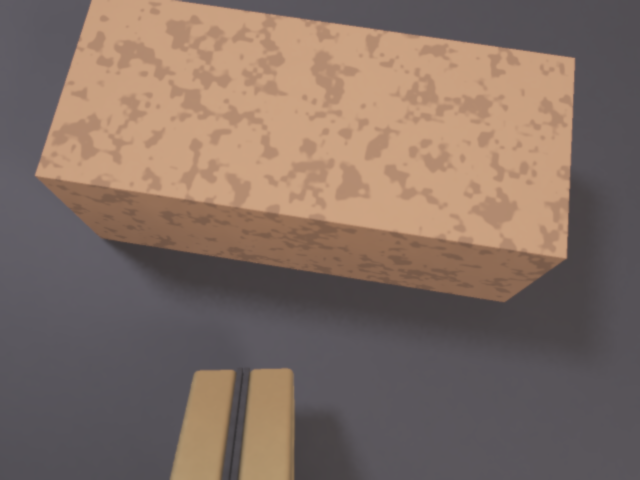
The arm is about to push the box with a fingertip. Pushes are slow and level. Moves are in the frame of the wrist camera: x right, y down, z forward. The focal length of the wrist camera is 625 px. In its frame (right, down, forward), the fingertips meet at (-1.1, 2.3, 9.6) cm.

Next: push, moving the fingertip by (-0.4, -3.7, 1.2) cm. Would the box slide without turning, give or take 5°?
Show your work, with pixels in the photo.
The push goes from (245, 390) to (230, 157).
In the photo, it goes mostly up.
The center of mass is at (314, 156). Projected to the push's height, it's at (314, 164).
The push's line passes left of the center of mass.
Pushing up, left of the center of mass, turns it clockwise.
Answer: No.

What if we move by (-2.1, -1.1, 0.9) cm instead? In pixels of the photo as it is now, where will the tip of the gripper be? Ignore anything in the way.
(129, 311)

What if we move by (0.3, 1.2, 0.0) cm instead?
(264, 470)
